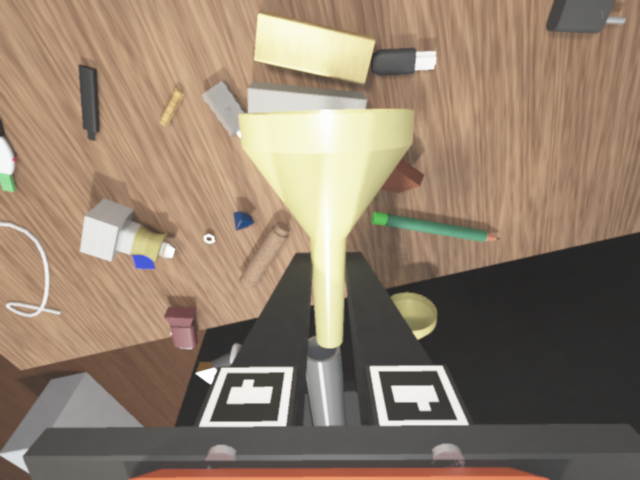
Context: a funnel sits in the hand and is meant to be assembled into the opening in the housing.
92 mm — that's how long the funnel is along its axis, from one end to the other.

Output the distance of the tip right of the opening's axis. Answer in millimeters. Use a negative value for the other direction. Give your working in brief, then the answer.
Tip at (329, 339), opening at (321, 347)
Gap along the axis ≈ 11.5 mm
Pushed straight in, it lands at (331, 359)
Its miss has a component of 9.4 px right
Scale that way ≈ 2.2 px/mm
Offset = 9.4 / 2.2 = 4.3 mm
So: 4.3

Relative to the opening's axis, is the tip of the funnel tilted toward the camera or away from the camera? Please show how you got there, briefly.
If it were straight, the funnel would be seen about 48° from end-on
It's seen about 53° from end-on
Its back end leans 53 - 48 = 5° away from the camera, so its tip points toward the camera
So: toward

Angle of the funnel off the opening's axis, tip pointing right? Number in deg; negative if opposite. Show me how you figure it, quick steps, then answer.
Tip at (329, 339)
50 mm back along its center line: (327, 230)
If it were straight, that would be at (318, 235)
The difference has a component of 10.3 px right
At about 2.67 px/mm, that's 10.3 / 2.67 = 3.9 mm
Its back end leans asin(3.9 / 50) = 4° that way, so its tip points left
So: -4

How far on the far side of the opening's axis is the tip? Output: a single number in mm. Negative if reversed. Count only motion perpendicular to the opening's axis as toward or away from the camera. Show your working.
Tip at (329, 339), opening at (321, 347)
Gap along the axis ≈ 11.5 mm
Pushed straight in, it lands at (331, 359)
Its miss has a component of 12.7 px toward the camera
Scale that way ≈ 1.61 px/mm
Offset = 12.7 / 1.61 = 7.9 mm
So: -7.9
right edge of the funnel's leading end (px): (342, 338)
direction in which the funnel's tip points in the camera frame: [0.02, 0.93, 0.36]
